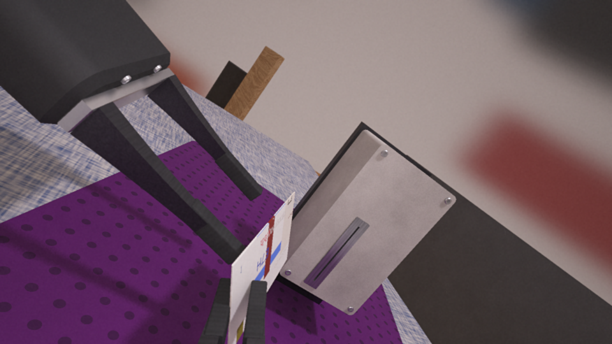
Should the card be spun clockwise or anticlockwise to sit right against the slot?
clockwise
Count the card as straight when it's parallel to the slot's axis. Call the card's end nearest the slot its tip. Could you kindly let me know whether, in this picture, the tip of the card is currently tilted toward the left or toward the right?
The tip is tilted toward the right.
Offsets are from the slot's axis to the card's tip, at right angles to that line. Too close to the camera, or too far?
Too close.
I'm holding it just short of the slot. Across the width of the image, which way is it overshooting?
To the left.
